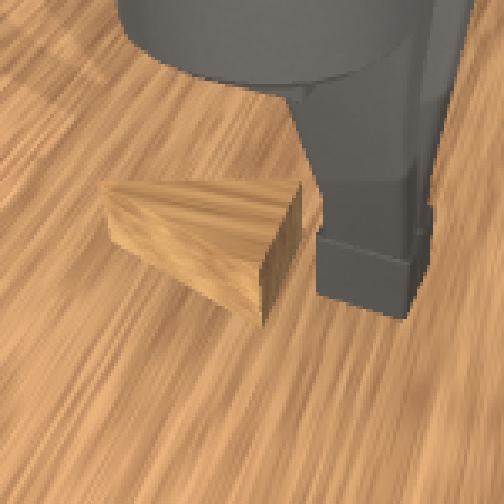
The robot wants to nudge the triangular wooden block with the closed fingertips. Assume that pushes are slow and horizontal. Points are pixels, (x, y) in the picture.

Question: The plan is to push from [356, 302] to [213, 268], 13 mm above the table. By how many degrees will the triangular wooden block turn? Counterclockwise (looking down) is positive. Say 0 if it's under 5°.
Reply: -25
